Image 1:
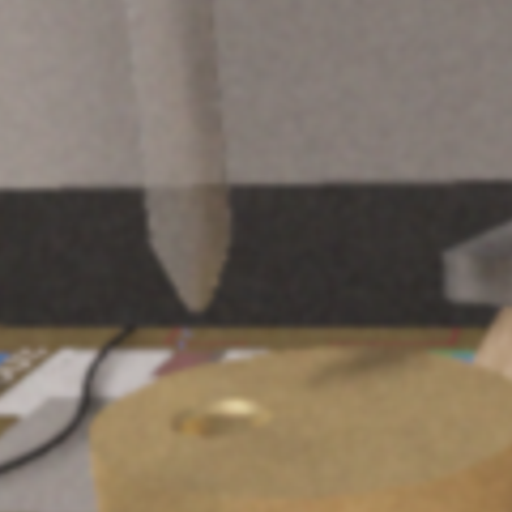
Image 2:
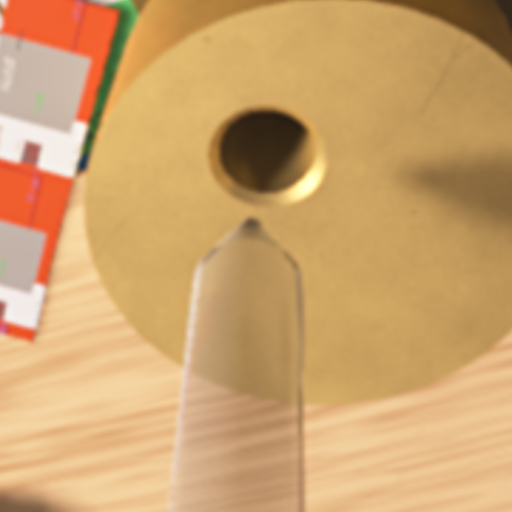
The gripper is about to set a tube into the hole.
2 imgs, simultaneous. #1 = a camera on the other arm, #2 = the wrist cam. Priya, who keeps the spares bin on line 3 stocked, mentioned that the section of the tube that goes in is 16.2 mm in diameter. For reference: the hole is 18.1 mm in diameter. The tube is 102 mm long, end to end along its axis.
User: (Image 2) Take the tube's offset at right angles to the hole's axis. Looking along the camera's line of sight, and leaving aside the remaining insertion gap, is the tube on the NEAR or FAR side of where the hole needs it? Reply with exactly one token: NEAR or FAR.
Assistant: NEAR
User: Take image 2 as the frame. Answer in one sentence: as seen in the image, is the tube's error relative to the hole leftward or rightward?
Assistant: Its error is leftward.
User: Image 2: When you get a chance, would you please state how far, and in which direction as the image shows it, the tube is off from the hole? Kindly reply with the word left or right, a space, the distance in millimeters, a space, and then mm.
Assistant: left 2.2 mm
